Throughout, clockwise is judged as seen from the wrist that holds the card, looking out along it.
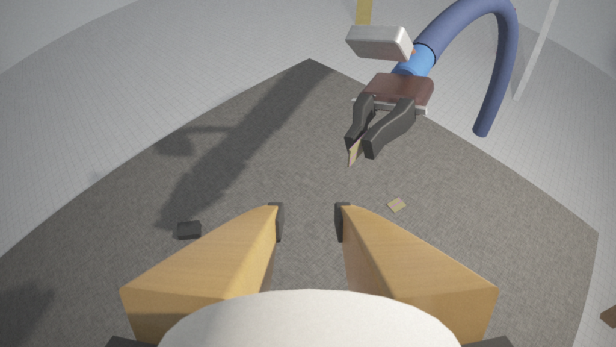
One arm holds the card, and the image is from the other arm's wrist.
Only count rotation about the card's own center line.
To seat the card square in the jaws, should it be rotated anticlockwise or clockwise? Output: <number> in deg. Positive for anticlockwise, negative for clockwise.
-16.9
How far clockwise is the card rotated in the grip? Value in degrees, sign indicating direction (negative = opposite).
-16.9
